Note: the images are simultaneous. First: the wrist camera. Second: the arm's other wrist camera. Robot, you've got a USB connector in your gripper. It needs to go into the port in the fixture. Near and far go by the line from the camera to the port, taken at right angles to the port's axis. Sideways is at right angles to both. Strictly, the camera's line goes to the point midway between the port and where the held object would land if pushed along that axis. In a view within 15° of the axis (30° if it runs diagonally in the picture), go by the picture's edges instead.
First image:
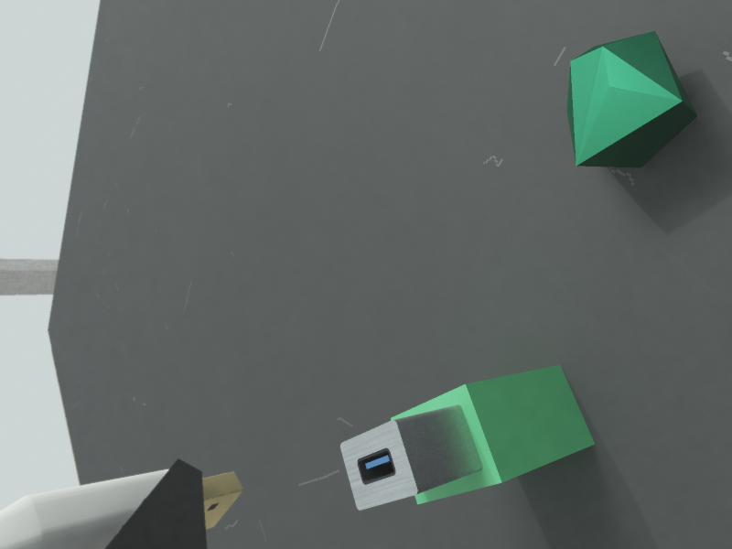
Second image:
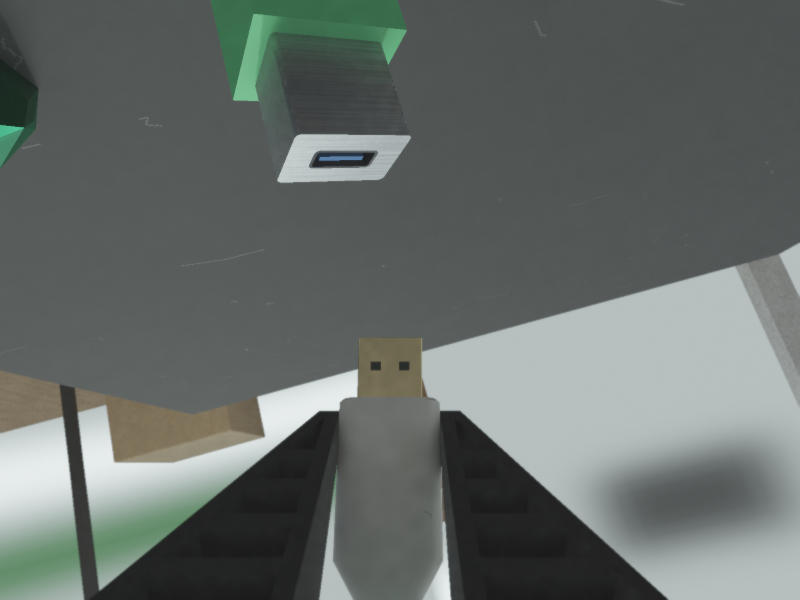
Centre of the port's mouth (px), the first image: (375, 466)
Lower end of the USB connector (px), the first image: (224, 499)
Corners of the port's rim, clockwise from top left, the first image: (358, 461), (387, 450), (394, 472), (364, 482)
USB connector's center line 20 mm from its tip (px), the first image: (132, 523)
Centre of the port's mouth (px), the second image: (343, 159)
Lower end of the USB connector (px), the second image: (390, 340)
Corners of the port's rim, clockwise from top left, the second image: (318, 152), (375, 152), (367, 165), (311, 166)
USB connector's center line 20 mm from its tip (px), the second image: (389, 446)
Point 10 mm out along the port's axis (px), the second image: (355, 202)
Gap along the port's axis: 39.0 mm
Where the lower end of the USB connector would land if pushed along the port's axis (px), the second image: (342, 165)
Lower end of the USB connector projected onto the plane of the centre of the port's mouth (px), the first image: (371, 456)
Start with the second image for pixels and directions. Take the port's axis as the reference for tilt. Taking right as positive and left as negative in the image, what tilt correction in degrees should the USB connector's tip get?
-15°
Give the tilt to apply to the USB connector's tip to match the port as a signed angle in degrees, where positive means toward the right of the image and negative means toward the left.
-15°
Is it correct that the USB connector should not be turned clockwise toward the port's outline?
No
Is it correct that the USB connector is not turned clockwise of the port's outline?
Yes
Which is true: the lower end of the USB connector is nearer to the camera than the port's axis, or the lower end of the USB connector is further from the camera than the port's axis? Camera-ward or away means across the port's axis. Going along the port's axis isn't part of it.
Further
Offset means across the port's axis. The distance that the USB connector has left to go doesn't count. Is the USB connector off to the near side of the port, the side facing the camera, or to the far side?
far
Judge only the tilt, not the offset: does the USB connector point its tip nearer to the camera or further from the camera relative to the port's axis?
Further
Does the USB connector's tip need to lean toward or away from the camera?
It needs to lean toward the camera.
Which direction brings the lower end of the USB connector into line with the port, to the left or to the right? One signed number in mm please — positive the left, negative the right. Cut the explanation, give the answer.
-0.6
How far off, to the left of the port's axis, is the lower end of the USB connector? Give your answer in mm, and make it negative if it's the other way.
0.6
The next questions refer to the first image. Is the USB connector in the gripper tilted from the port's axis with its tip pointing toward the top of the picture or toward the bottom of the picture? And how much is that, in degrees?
1 degree down
